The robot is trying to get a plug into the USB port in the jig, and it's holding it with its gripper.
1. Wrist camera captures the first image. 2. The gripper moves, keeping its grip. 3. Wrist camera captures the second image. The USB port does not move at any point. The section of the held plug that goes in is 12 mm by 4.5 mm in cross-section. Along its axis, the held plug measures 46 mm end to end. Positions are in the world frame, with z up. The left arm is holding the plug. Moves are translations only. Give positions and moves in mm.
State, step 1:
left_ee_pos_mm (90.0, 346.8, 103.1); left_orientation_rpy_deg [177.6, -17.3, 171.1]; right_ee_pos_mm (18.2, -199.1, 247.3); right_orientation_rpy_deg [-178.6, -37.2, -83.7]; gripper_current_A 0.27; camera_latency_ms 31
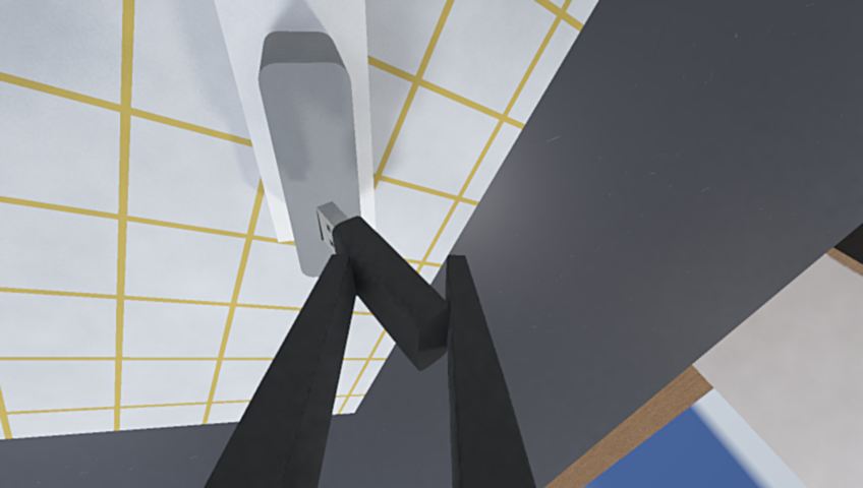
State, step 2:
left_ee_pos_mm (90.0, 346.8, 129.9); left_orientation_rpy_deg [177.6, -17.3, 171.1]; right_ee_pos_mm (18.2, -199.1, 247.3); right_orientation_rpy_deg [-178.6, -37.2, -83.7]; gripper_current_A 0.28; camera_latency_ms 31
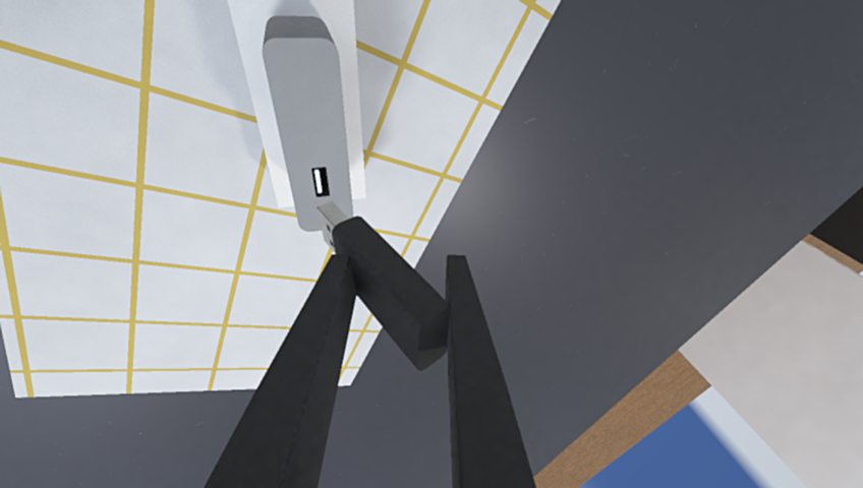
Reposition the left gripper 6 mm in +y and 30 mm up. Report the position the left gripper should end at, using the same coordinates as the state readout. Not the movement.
(90.0, 352.8, 159.9)

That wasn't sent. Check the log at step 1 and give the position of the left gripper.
(90.0, 346.8, 103.1)
